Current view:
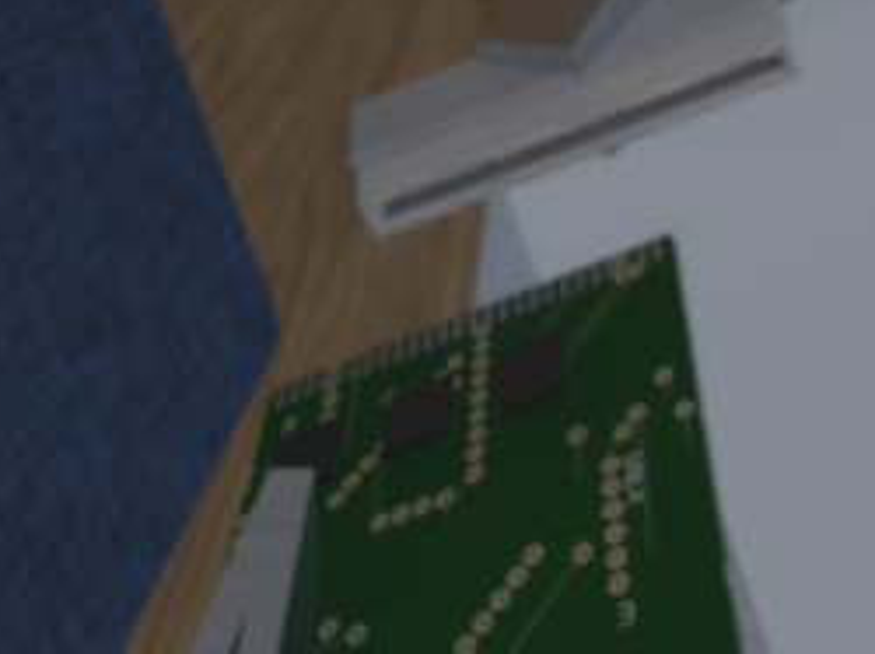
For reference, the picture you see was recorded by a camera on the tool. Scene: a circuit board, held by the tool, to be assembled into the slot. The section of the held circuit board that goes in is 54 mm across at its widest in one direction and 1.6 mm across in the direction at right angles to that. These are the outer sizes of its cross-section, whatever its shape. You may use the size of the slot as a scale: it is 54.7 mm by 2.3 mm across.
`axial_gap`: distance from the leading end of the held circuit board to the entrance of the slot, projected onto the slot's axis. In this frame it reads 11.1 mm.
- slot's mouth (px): (581, 140)
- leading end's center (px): (469, 316)
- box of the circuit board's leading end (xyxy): [276, 233, 670, 395]
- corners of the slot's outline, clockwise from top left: (377, 210), (778, 55), (783, 70), (384, 224)
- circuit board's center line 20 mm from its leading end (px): (460, 452)
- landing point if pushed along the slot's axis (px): (464, 258)
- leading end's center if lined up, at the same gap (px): (595, 190)
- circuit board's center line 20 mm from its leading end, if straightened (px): (480, 444)
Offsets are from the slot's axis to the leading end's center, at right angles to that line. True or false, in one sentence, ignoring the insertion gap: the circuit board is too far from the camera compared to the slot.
True, it is too far from the camera.
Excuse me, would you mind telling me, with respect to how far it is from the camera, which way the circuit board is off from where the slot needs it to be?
Too far from the camera
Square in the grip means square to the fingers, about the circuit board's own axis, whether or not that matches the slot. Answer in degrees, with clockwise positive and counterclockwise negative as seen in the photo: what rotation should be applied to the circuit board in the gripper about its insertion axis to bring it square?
+27°
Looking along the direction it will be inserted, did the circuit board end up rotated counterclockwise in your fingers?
Yes
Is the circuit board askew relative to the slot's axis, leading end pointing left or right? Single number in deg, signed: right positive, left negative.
+6
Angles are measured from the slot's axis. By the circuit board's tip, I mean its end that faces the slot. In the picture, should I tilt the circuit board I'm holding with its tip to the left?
Yes
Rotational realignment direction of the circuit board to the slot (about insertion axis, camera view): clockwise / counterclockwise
clockwise
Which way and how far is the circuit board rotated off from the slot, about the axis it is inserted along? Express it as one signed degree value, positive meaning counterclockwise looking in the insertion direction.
+6°
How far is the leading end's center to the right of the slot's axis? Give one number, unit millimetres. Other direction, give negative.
-17.3
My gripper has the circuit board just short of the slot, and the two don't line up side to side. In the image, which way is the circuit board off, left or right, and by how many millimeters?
Left, 17.3 mm
